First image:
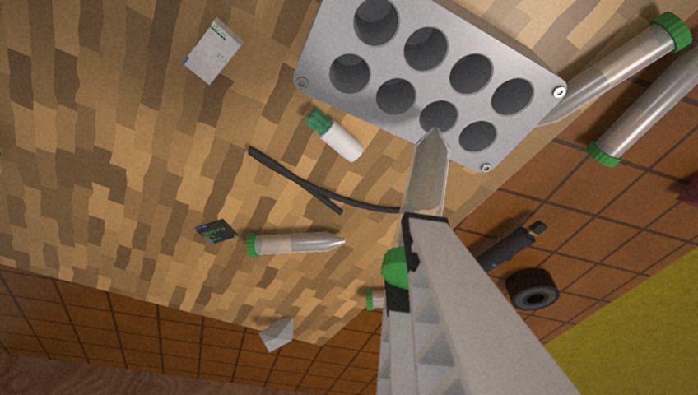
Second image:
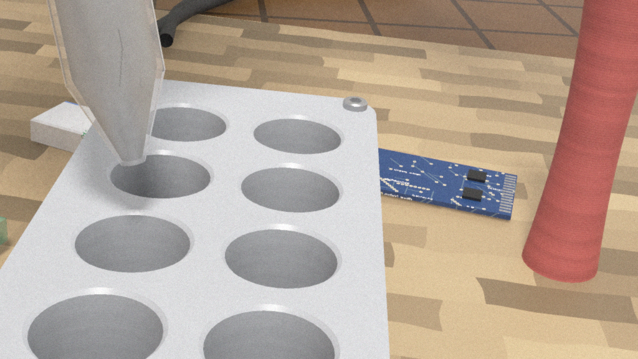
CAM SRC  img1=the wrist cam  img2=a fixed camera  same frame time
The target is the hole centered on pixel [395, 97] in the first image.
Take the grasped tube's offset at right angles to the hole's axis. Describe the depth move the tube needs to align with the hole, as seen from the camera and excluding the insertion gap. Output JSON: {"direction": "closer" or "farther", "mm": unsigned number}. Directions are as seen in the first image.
{"direction": "closer", "mm": 18}
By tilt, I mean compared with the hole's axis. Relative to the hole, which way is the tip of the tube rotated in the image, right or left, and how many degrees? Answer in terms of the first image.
Right, 16 degrees
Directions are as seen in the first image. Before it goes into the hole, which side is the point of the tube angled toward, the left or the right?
It's angled toward the right.
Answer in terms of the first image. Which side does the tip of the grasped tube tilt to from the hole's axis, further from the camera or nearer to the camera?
Nearer
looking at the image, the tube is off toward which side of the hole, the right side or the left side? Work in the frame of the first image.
the right side
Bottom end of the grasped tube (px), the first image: (435, 130)
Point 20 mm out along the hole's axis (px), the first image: (399, 116)
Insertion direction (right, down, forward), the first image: [0.01, -0.67, 0.74]
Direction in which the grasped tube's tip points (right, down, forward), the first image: [0.26, -0.75, 0.61]
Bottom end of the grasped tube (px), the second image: (133, 162)
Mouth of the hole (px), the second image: (160, 172)
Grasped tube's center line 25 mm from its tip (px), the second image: (105, 26)
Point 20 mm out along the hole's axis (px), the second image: (162, 85)
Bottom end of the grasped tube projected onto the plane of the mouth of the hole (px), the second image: (132, 227)
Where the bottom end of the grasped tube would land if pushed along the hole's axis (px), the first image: (431, 117)
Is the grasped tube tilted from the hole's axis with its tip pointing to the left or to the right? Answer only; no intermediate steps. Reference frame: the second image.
Right
